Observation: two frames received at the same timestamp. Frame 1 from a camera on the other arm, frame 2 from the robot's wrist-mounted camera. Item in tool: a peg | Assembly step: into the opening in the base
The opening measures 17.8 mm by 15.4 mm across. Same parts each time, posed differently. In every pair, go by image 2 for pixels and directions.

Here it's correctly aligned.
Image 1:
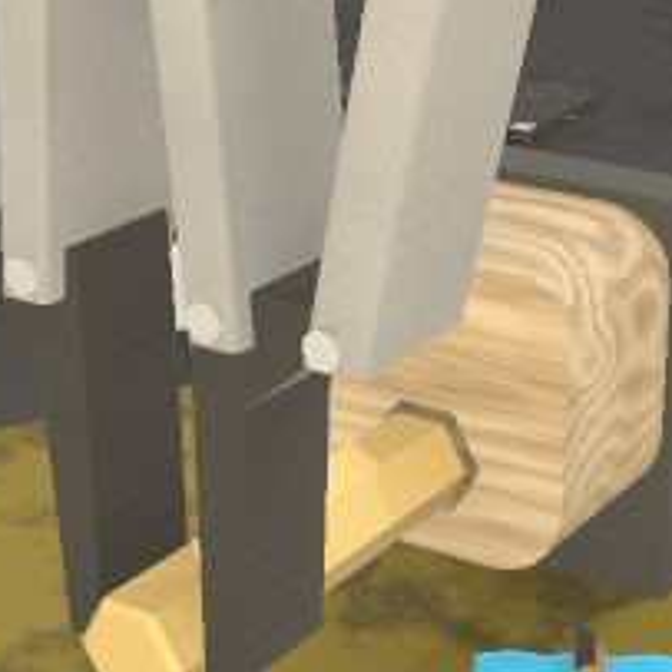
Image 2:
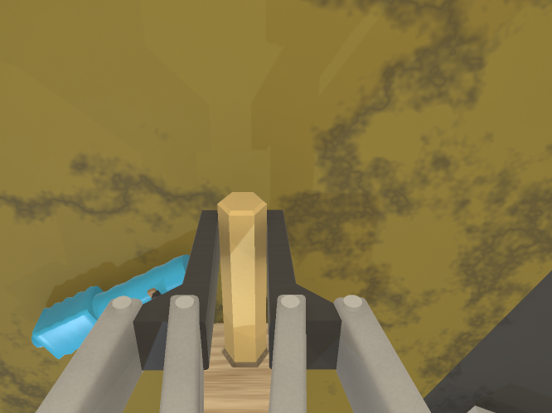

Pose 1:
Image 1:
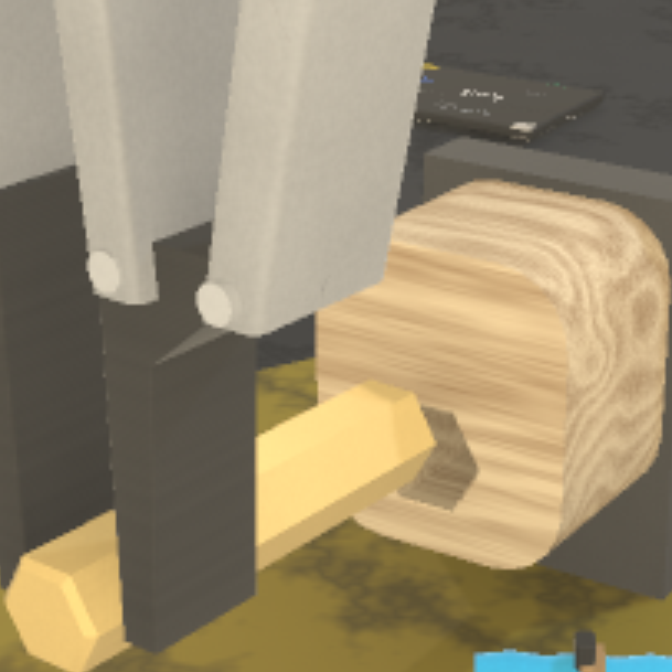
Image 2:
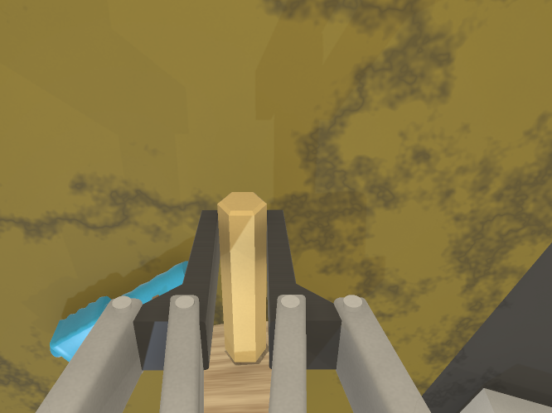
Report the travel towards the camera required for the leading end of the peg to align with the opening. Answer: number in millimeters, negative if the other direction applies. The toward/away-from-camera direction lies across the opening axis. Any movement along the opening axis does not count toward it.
-7.4
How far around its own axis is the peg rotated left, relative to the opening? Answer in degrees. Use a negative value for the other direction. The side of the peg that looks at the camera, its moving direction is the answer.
0
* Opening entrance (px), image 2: [247, 348]
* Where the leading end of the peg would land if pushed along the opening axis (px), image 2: [247, 363]
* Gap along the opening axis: 7.2 mm

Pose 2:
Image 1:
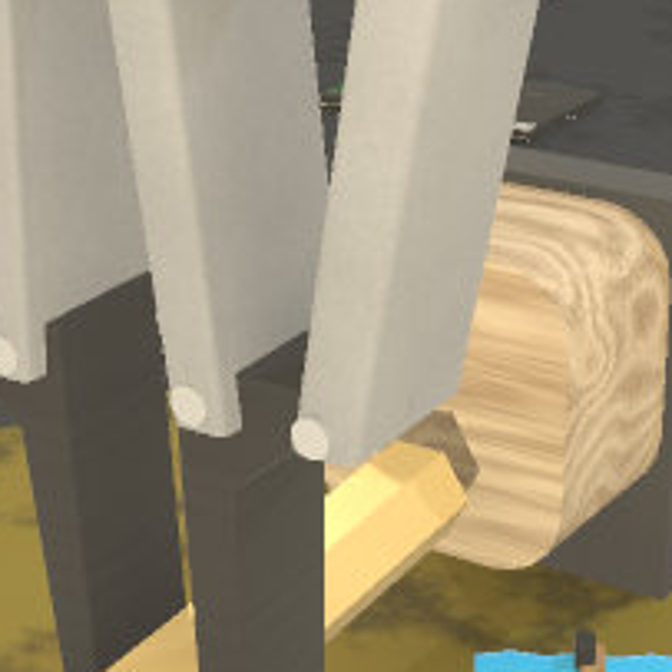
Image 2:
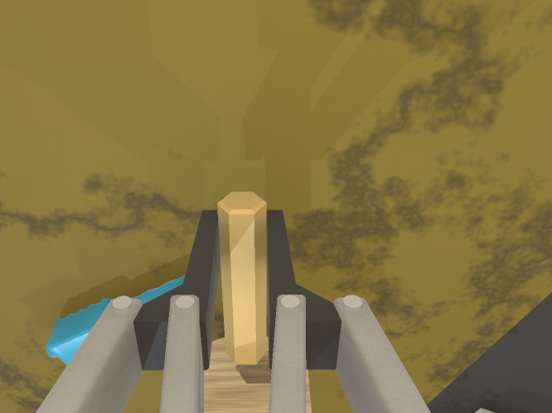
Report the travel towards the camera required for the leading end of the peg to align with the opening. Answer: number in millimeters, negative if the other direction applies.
+0.3
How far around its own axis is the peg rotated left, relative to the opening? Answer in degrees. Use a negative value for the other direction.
0
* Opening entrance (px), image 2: [258, 365]
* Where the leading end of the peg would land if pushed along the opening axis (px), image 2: [246, 365]
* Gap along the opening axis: 7.2 mm

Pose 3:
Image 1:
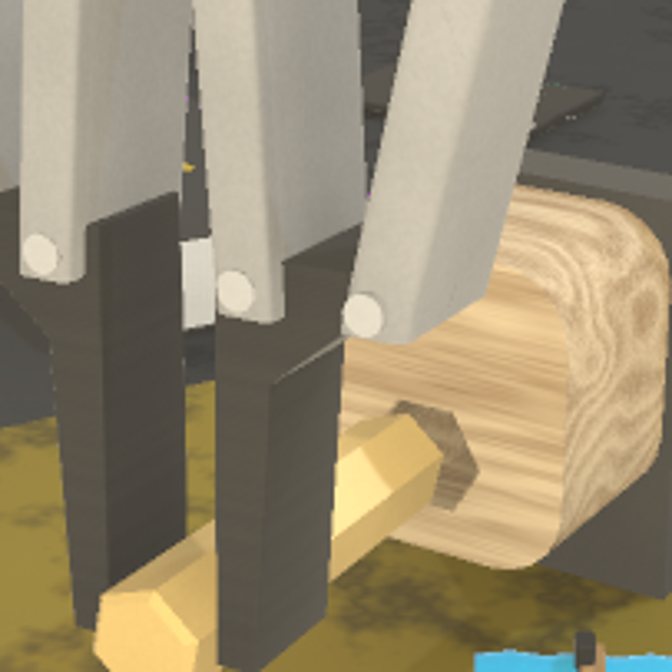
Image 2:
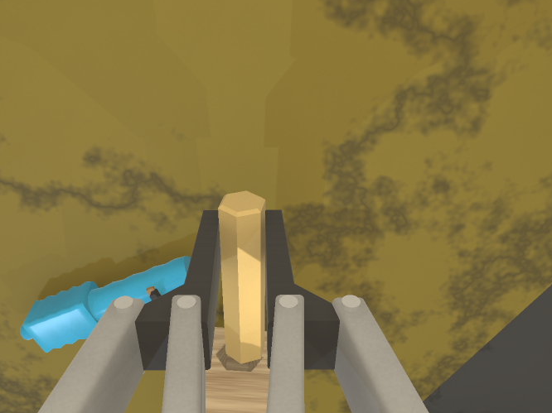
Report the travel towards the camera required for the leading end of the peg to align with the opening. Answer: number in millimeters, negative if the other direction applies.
-0.5
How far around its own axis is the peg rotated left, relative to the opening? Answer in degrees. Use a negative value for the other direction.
-19
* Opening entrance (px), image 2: [239, 354]
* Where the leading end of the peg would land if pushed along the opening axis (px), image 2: [244, 356]
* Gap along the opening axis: 3.1 mm

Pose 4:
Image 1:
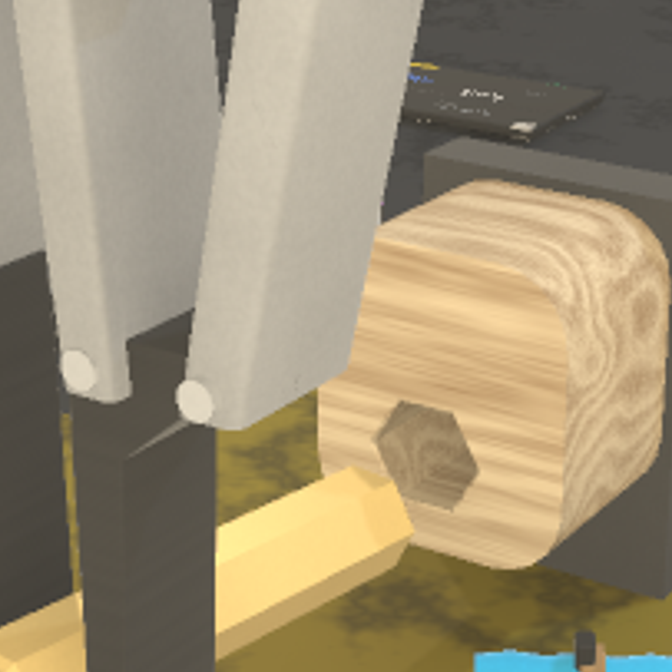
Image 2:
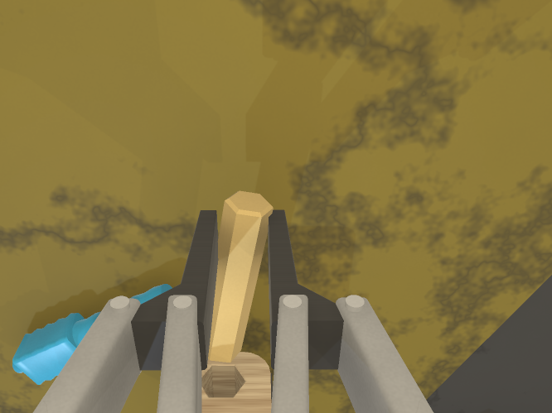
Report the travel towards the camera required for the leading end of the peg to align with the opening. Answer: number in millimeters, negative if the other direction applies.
+3.6
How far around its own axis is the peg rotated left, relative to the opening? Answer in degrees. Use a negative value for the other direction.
-1
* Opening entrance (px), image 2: [222, 380]
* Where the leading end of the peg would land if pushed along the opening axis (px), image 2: [221, 373]
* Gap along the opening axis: 12.6 mm

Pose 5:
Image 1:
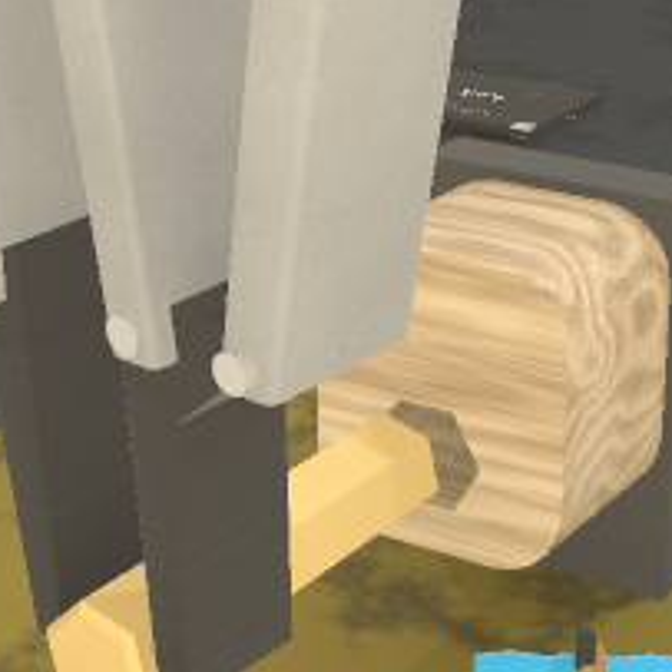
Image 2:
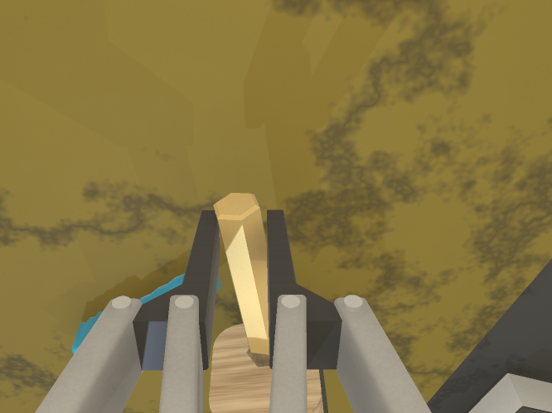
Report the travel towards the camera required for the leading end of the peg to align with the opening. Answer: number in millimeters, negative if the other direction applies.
-2.3
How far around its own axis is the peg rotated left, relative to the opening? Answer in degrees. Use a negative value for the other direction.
+17
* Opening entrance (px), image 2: [268, 349]
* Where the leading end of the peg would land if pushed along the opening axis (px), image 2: [268, 353]
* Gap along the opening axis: 7.4 mm
